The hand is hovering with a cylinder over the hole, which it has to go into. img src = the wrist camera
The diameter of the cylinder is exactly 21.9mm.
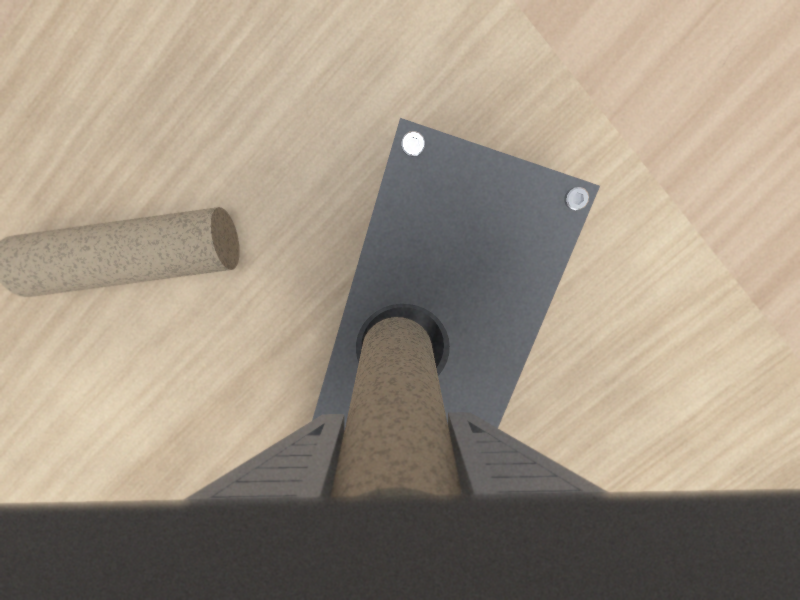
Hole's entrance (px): (402, 348)
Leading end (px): (397, 350)
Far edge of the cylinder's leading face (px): (398, 381)
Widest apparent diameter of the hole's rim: 84 px
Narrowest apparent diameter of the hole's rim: 77 px
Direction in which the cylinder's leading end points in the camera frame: [-0.01, -0.27, 0.96]
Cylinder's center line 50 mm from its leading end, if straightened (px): (399, 447)
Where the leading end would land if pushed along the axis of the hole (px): (397, 348)
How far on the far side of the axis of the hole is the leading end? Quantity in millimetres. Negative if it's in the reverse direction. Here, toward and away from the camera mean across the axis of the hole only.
0
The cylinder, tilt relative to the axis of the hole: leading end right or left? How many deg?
Right, 1 degree
